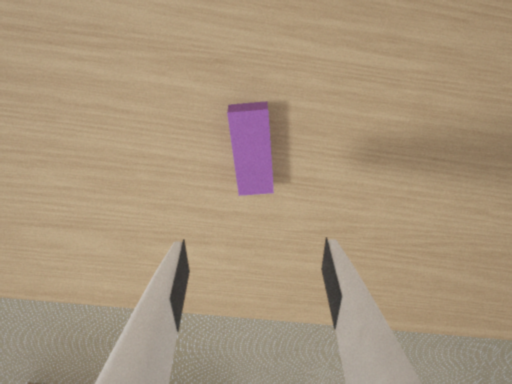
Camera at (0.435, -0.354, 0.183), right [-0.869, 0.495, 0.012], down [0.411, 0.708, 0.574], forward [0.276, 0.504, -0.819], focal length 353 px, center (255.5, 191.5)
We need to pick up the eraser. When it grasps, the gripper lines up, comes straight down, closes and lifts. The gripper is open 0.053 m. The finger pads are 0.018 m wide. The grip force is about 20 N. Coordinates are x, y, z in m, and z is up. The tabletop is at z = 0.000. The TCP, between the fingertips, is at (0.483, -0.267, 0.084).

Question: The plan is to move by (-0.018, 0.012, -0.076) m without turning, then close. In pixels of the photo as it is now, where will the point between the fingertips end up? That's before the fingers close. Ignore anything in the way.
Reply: (291, 160)

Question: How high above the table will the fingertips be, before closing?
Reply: 0.008 m

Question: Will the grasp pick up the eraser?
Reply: No.
